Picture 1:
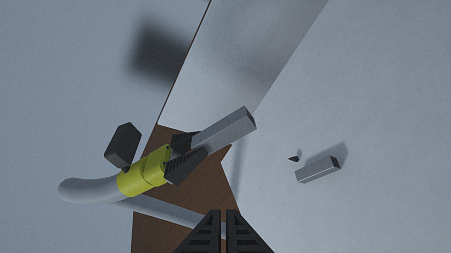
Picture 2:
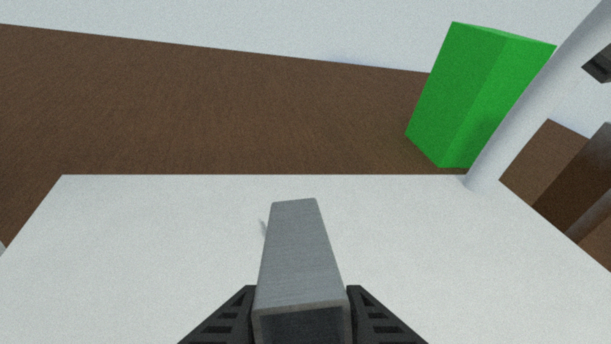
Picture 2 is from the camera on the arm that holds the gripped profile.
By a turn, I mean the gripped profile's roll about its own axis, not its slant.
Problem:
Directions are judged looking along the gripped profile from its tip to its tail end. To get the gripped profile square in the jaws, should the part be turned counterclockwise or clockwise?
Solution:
Counterclockwise

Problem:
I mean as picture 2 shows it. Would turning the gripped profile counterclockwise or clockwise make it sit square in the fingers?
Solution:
Clockwise
